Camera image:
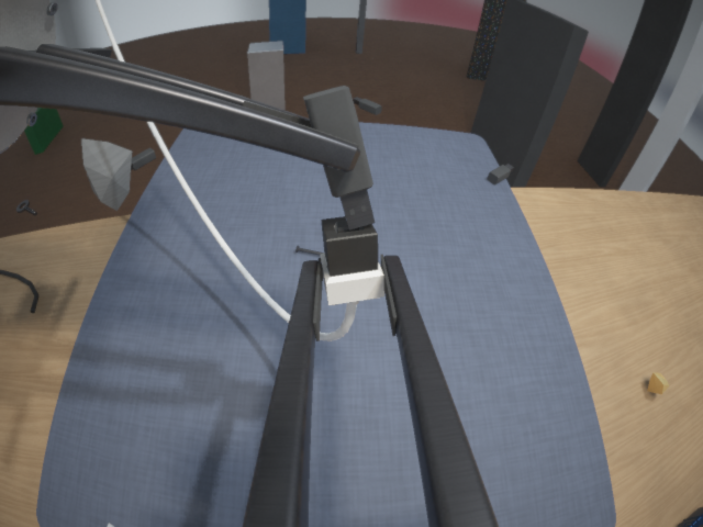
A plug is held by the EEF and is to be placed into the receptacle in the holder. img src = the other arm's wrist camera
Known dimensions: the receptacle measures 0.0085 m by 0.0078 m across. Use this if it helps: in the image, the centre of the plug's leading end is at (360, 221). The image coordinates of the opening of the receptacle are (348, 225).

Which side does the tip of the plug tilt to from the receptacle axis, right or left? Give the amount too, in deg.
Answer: right, 11°
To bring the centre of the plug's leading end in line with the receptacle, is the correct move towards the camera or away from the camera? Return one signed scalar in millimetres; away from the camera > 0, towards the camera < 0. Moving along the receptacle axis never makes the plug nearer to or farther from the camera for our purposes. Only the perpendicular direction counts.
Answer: -0.5
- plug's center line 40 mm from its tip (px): (325, 94)
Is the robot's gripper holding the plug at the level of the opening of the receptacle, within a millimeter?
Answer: yes
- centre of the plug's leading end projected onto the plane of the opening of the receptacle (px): (360, 224)
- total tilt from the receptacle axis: 11°
